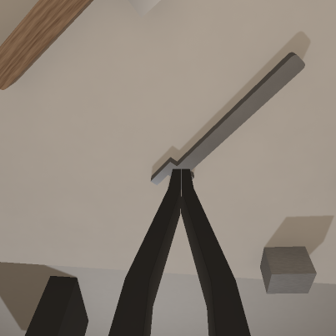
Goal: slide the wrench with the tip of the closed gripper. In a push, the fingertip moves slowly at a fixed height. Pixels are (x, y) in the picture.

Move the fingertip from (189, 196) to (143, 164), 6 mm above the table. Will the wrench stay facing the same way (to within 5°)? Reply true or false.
false
